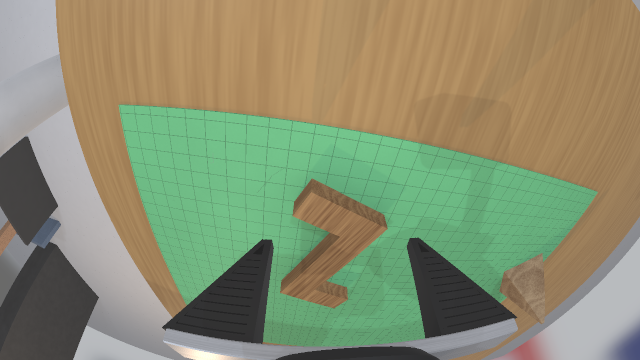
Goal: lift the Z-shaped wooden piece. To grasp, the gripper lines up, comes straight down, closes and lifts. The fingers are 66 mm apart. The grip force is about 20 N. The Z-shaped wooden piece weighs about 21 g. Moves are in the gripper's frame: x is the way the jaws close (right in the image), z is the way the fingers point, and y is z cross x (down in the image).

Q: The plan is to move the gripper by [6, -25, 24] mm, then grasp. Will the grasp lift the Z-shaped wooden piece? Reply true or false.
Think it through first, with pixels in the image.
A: Open fingertips: [286, 172] and [418, 172]
Their height above the table: 5 mm
Way in: clear.
Between the pads: nothing. They close 4 mm to the side of it.
Answer: false
